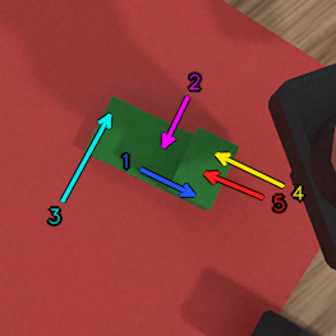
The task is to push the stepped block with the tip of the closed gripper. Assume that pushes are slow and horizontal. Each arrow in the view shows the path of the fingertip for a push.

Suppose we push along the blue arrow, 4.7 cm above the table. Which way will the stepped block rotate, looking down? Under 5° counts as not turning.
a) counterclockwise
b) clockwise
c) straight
a
